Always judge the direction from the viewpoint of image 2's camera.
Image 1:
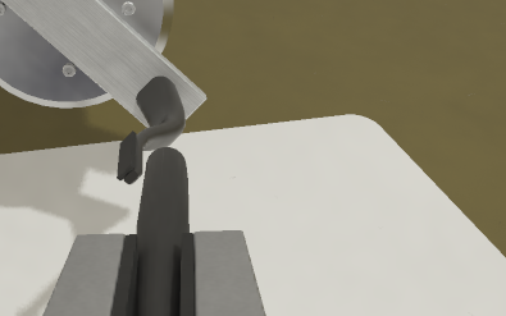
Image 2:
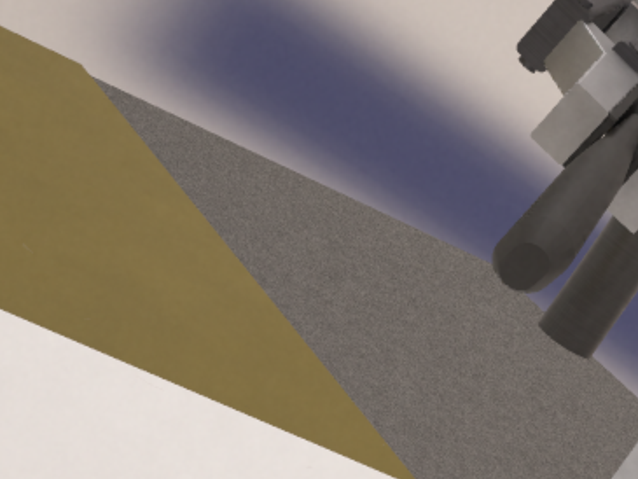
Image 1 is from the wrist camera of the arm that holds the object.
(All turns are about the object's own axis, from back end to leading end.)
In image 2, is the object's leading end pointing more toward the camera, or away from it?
Toward
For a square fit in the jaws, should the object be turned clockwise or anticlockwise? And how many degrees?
Anticlockwise, 5 deg
